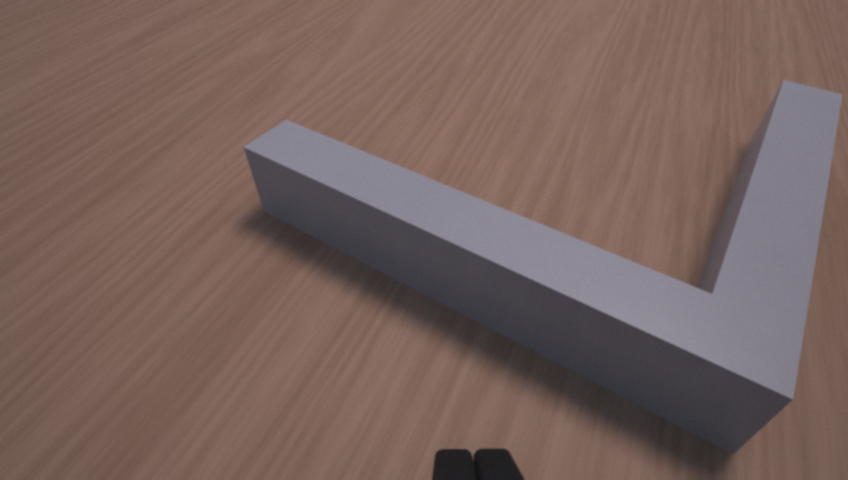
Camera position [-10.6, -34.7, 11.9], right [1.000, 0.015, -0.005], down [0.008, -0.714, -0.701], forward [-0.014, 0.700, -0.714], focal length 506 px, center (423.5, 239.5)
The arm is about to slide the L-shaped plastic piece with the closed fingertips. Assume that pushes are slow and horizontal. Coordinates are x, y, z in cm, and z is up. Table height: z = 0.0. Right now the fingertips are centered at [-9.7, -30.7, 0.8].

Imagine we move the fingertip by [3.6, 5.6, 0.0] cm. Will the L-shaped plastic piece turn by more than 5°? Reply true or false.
false

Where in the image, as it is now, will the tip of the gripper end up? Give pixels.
[588, 276]

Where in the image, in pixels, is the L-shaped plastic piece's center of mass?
[607, 233]
